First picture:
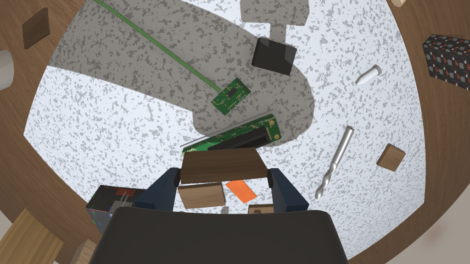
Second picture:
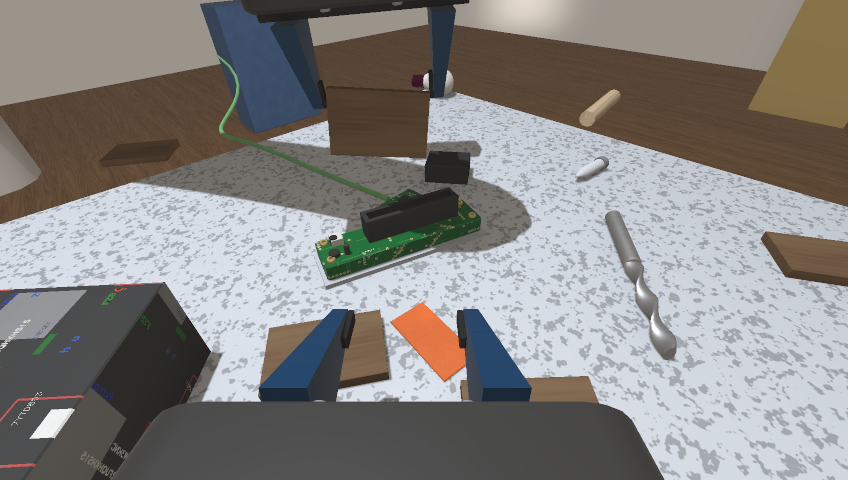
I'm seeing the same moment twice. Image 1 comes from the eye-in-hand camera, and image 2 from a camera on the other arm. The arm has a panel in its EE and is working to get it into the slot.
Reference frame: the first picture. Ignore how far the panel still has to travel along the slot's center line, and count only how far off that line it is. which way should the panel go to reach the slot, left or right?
right
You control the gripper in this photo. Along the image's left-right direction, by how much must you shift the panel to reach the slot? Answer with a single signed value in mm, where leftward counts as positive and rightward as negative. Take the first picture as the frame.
-17.6 mm
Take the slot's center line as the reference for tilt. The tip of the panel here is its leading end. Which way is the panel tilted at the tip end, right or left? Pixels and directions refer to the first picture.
Left
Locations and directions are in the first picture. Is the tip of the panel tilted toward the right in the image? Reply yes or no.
no
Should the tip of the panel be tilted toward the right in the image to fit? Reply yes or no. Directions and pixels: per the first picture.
yes
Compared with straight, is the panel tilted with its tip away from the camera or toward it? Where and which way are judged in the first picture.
It's tilted with its tip away from the camera.
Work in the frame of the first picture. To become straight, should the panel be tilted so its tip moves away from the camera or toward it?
It should be tilted so its tip moves toward the camera.
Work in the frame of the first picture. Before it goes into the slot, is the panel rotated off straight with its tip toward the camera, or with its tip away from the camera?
It's rotated with its tip away from the camera.
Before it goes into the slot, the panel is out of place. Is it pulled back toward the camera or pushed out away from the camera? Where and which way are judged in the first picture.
Pulled back
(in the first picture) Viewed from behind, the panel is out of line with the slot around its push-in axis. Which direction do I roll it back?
Counterclockwise
